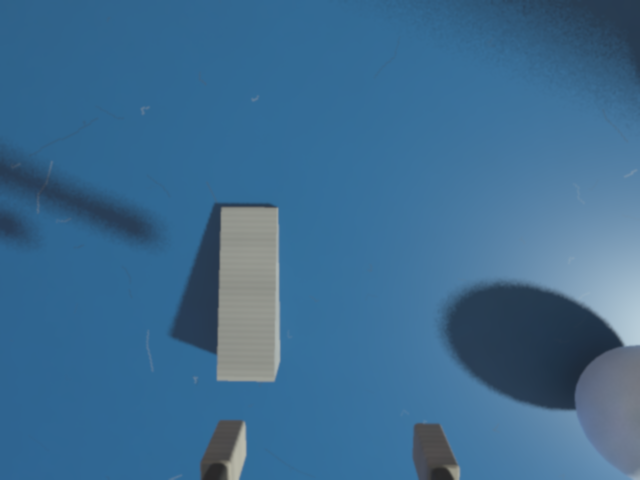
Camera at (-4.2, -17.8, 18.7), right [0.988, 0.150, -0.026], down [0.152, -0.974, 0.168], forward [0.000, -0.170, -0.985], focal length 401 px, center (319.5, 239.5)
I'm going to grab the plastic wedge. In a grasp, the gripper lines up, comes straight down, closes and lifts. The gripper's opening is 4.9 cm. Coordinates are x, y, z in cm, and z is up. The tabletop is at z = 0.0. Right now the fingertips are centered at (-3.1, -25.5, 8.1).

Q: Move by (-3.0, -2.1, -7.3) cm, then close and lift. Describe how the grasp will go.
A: It's held firmly, and lifts cleanly.

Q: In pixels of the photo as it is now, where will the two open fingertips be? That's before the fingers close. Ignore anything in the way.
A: (210, 368) and (311, 369)

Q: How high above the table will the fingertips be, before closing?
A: 0.8 cm

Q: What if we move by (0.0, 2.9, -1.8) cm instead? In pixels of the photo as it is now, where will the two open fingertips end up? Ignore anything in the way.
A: (267, 323) and (418, 324)

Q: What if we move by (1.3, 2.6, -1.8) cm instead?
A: (305, 337) and (455, 339)

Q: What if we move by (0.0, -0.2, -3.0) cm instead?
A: (262, 388) and (395, 390)

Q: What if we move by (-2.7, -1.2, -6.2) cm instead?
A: (213, 362) and (321, 364)

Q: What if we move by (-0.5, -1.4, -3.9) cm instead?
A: (248, 402) and (373, 404)

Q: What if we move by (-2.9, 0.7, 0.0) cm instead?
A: (150, 402) and (317, 405)

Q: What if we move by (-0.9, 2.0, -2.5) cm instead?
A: (243, 336) and (384, 338)
